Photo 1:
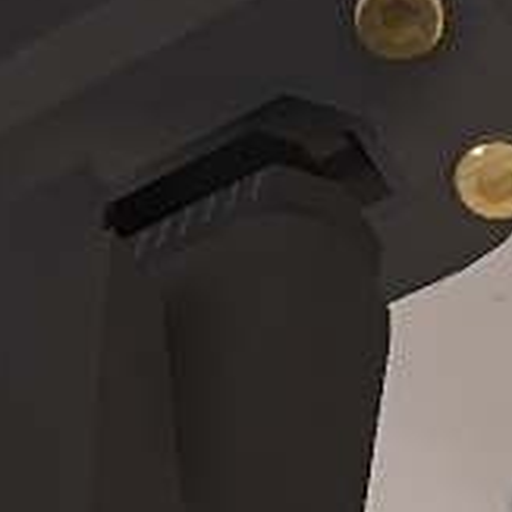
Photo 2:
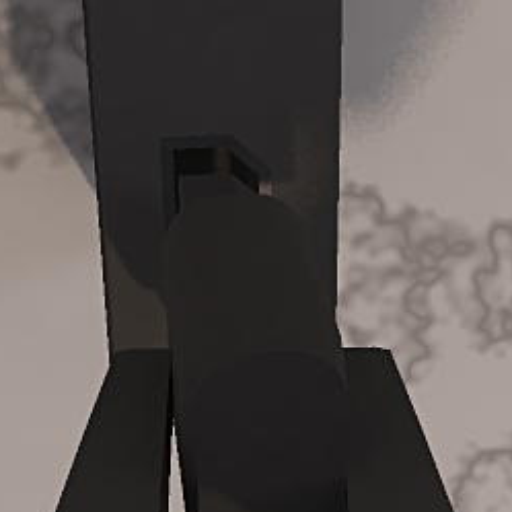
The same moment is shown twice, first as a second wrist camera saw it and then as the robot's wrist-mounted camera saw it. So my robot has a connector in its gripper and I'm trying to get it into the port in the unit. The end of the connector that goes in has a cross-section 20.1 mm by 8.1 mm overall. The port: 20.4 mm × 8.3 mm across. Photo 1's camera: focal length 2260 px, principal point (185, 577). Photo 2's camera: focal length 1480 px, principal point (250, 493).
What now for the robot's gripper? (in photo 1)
It's lined up and straight, so slide it straight in.
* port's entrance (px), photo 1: (228, 209)
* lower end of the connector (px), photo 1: (215, 258)
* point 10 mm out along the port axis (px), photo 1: (206, 288)
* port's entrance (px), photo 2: (218, 244)
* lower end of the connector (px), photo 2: (224, 271)
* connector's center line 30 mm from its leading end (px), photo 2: (259, 429)
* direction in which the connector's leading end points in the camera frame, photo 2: [-0.11, -0.55, 0.83]
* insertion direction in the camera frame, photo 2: [-0.11, -0.55, 0.83]
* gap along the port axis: 6 mm
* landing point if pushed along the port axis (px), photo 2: (218, 244)
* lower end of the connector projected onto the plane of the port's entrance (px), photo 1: (228, 209)
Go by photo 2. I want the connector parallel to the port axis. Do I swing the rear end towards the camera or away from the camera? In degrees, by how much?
0°
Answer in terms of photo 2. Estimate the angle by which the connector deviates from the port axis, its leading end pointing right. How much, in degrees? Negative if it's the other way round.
0
